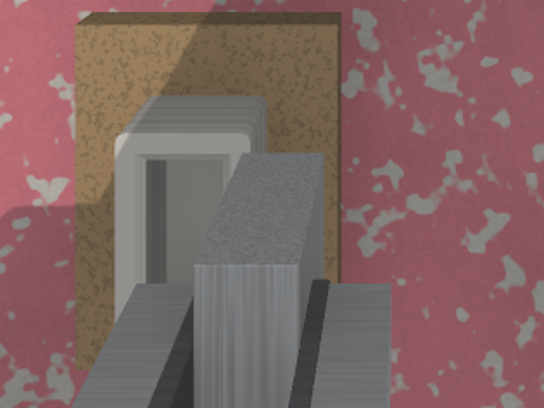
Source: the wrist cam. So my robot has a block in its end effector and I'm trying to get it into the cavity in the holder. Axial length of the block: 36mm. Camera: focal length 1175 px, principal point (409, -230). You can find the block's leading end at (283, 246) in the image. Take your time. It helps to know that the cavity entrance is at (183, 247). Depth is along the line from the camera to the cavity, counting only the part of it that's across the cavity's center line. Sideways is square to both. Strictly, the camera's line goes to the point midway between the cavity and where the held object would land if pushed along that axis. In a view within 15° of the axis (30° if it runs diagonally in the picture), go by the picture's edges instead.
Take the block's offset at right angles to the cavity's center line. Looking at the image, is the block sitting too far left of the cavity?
No
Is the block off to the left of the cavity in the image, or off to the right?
It's off to the right.
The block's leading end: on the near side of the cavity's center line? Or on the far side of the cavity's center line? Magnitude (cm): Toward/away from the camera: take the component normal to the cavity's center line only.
1.5 cm to the near side
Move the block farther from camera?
Yes
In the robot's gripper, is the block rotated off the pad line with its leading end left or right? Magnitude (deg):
0 degrees
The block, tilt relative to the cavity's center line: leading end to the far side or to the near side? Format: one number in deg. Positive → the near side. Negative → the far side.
0
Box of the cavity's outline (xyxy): [144, 162, 221, 331]
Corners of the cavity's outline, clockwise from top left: (144, 162), (221, 162), (221, 331), (144, 331)
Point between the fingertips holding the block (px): (265, 321)
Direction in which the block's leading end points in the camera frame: [0.00, 0.00, 1.00]
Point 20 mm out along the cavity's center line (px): (154, 306)
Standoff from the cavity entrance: 2.3 cm
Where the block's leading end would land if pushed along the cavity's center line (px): (299, 185)
